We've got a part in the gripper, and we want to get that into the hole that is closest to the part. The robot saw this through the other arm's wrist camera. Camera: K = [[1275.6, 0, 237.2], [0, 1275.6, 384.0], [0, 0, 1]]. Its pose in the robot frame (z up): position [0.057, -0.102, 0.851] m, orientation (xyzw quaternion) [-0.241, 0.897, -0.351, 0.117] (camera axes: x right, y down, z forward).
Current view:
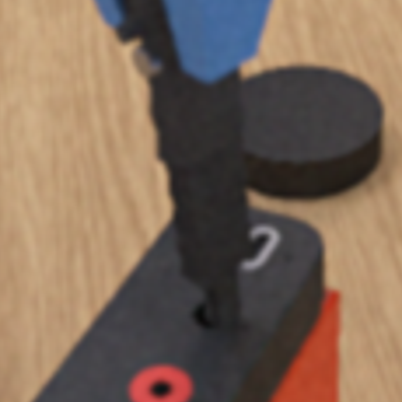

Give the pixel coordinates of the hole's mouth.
[211, 314]
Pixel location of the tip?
[224, 316]
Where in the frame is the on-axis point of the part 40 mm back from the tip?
[199, 125]
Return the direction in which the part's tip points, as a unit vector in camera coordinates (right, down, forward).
[0.08, 0.64, 0.76]
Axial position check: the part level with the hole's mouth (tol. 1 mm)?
yes
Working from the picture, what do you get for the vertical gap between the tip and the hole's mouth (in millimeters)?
0.3 mm
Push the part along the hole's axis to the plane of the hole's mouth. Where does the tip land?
[224, 318]
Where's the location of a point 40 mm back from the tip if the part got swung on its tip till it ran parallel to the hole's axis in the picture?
[211, 116]
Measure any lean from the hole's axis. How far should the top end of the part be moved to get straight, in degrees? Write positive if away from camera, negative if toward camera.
+3.0°
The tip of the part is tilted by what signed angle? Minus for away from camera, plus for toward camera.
-3.0°
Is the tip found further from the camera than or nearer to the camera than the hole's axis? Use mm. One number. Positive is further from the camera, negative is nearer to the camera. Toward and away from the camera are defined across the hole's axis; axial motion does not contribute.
-1.2
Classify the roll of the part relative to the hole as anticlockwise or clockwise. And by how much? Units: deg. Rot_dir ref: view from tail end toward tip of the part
Unclear from this view: somewhere between 39.0° clockwise and 5.0° clockwise. A closer look or another angle would help.
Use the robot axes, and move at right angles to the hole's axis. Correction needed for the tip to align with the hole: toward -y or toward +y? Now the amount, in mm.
+y, 0.3 mm
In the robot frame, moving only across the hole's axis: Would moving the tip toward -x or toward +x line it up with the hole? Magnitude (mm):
+x, 2.5 mm
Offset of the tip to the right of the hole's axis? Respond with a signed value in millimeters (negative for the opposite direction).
2.2
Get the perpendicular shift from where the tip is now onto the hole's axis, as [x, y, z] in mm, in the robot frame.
[2.5, 0.3, 0.0]
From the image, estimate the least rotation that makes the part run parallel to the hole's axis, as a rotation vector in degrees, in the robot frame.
[4, 0, 0]
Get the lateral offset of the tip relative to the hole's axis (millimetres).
2.5 mm
